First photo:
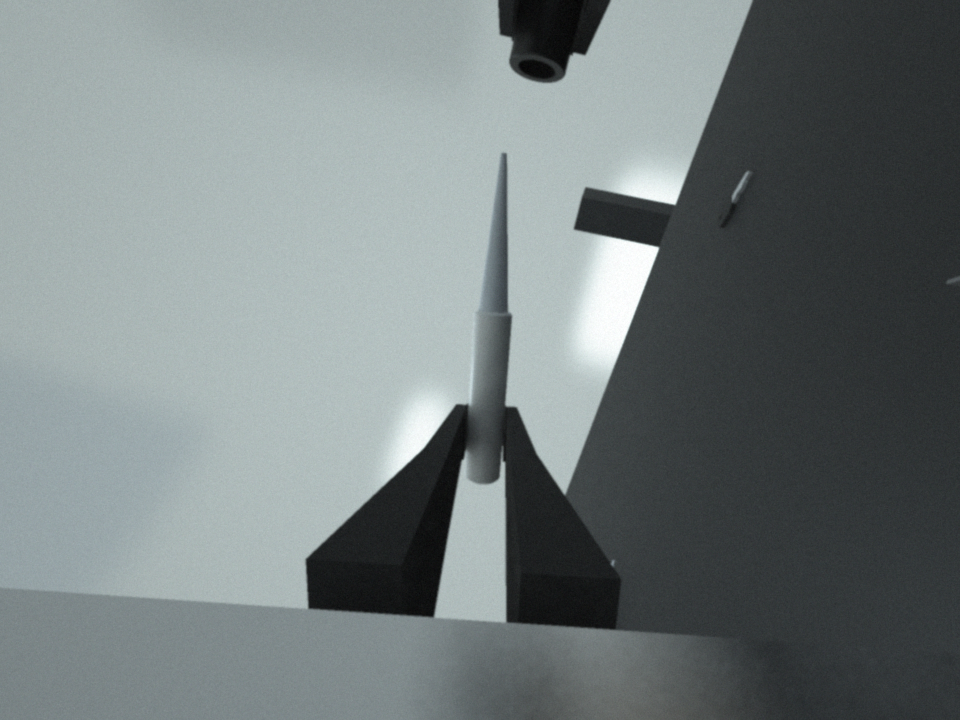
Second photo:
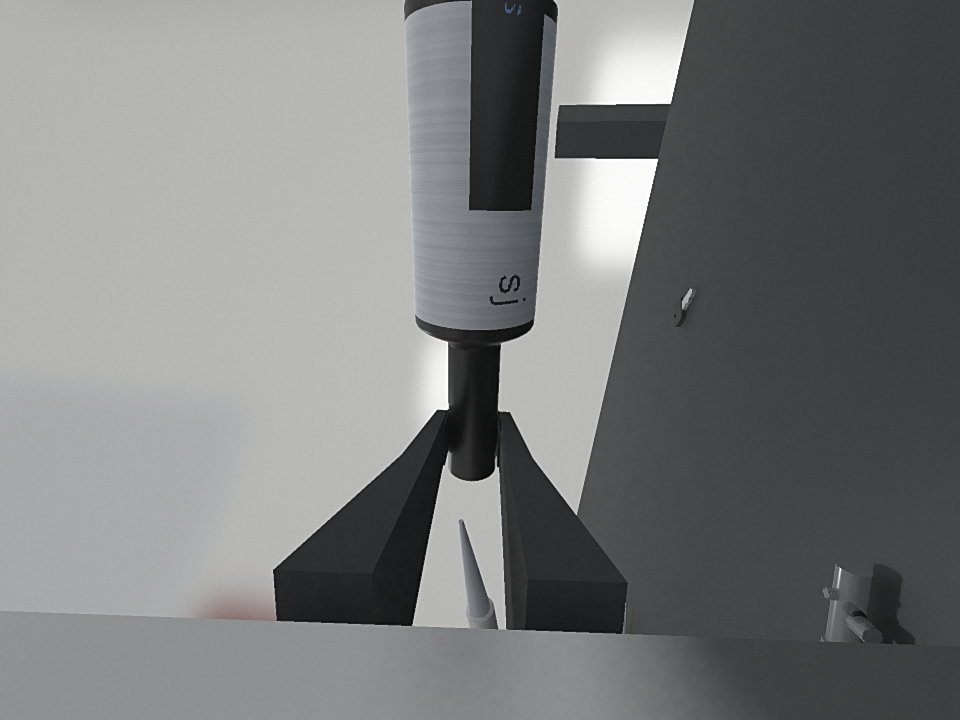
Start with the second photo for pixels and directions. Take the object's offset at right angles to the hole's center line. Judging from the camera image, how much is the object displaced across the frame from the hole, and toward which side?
4.3 mm toward the left
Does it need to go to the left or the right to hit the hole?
right
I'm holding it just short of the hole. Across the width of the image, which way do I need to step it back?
To the right.
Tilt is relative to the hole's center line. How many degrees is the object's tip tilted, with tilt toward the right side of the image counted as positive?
-10°
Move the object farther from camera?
Yes
